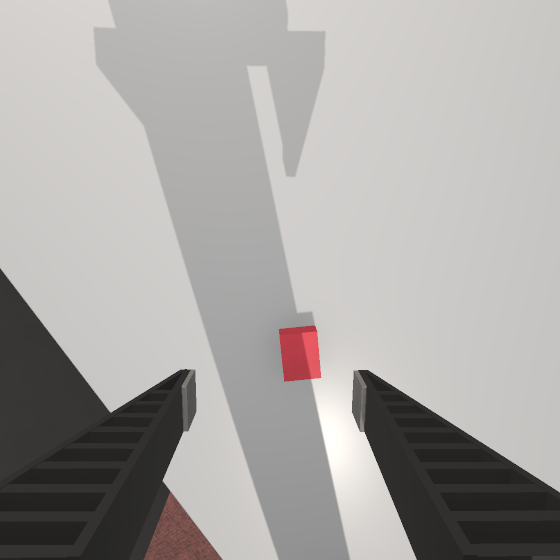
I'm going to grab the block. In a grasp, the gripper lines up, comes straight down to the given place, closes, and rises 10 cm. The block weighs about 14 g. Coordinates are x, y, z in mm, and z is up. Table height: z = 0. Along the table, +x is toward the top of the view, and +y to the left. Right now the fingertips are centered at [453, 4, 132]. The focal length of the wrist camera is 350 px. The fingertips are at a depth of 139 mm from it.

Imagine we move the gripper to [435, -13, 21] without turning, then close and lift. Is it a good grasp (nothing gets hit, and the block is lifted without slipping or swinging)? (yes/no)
no

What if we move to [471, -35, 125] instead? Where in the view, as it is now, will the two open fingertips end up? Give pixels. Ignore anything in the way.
[294, 339] and [445, 340]

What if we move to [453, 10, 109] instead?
[195, 367] and [329, 367]

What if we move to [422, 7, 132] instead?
[191, 460] and [341, 460]

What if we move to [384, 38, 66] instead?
[169, 444] and [270, 444]

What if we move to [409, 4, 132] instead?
[200, 487] and [348, 487]

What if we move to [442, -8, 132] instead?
[228, 416] and [382, 416]

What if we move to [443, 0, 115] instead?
[215, 391] and [353, 392]

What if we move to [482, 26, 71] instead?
[178, 288] and [291, 289]
